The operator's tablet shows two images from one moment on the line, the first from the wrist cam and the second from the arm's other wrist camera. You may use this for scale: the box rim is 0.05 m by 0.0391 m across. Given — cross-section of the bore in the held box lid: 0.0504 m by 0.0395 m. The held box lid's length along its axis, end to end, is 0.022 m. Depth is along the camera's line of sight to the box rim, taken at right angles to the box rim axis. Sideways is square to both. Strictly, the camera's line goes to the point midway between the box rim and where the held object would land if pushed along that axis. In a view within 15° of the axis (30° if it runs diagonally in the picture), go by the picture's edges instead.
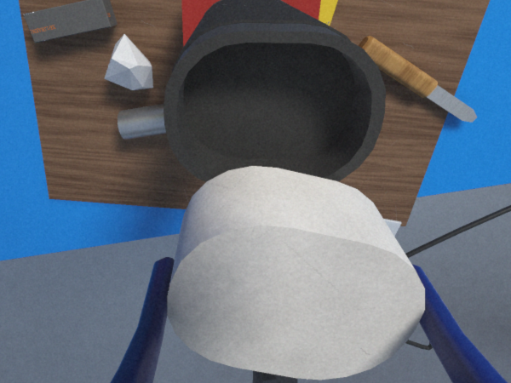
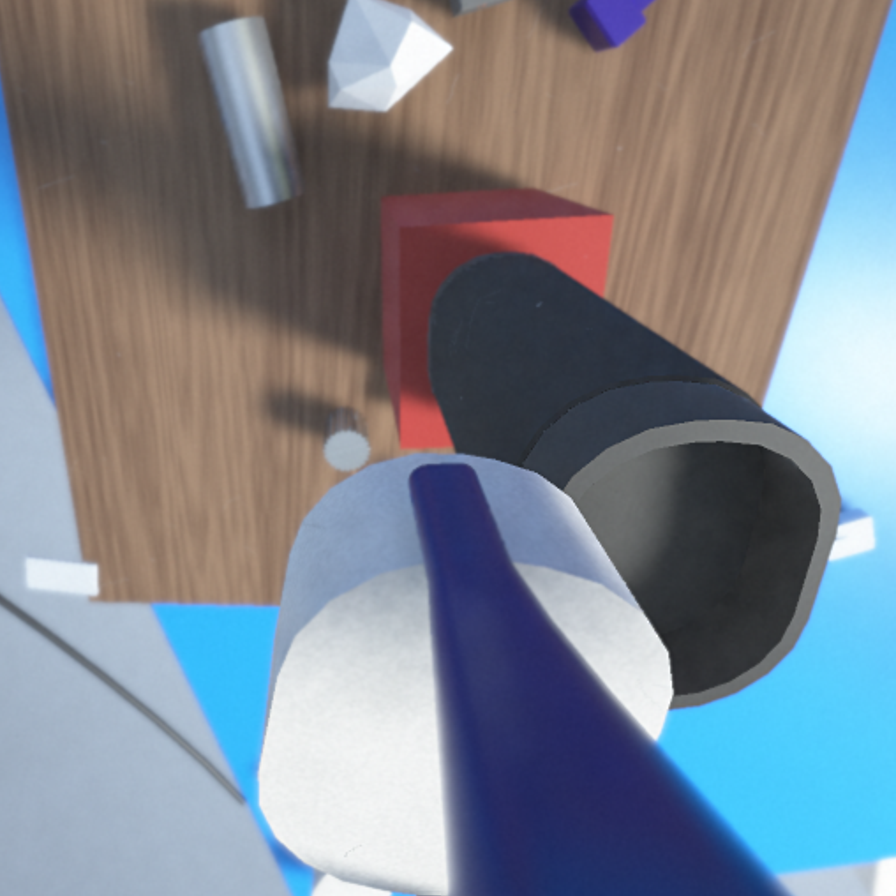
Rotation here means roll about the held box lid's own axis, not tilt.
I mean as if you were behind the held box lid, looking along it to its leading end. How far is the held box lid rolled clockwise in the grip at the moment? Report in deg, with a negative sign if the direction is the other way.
13
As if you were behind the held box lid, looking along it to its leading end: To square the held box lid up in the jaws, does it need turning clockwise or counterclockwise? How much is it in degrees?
13 degrees counterclockwise
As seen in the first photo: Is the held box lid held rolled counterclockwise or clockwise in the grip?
clockwise
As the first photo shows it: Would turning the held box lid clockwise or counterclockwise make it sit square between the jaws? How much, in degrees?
13 degrees counterclockwise
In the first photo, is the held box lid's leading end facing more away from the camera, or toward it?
away
